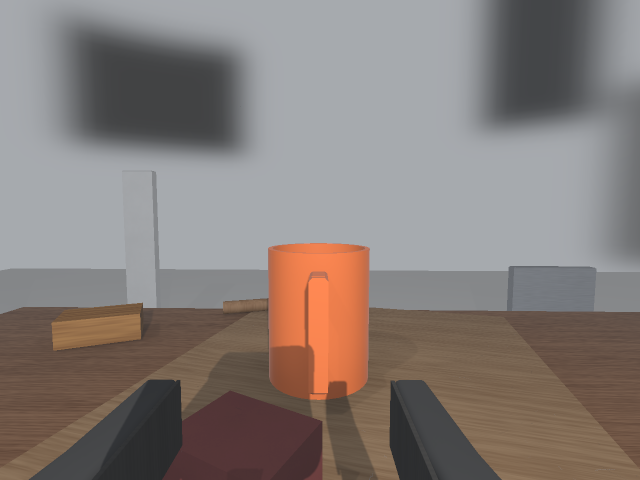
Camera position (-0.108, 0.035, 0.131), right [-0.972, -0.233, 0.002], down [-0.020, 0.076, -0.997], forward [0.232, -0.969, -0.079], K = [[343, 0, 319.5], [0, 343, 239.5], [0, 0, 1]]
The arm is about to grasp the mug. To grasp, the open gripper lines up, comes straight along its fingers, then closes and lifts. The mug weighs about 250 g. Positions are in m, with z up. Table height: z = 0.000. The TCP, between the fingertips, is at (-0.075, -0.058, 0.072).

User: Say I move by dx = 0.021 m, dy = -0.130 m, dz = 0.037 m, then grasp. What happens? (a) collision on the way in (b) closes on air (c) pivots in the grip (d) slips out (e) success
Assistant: b

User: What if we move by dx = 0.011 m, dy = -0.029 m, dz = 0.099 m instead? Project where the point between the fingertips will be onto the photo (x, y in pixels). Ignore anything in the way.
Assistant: (282, 103)

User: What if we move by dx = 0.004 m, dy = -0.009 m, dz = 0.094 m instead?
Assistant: (282, 99)

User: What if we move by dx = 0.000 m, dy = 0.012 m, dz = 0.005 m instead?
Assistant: (271, 419)

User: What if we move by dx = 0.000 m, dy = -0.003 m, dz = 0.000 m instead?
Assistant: (289, 406)
